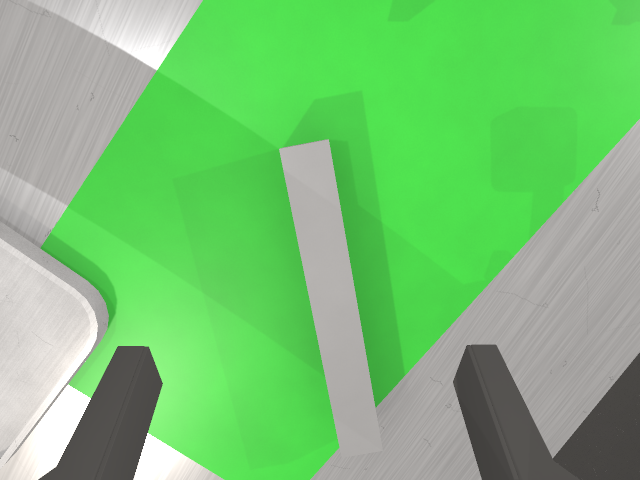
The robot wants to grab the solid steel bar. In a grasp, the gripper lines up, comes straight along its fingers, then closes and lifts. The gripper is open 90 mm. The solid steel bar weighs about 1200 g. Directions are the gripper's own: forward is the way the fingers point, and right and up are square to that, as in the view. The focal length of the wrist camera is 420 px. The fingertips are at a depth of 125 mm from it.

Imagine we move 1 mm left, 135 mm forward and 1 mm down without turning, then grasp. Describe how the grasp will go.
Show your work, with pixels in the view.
Open fingertips: (225, 155) and (388, 156)
Their height above the table: 18 mm
Way in: clear.
The fingers overlap it by 16 mm from their tips.
Width at the pads: 30 mm
Once gripped, the pads press on it about 5° from head-on.
Weight: about 1200 g
Center of mass: (334, 304)
That's more twist than the pads can resist.
Answer: It swings in the fingers, since they grip too far from its center of mass.

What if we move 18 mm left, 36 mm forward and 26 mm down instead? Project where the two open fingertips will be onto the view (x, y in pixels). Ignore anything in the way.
(151, 325) and (375, 325)
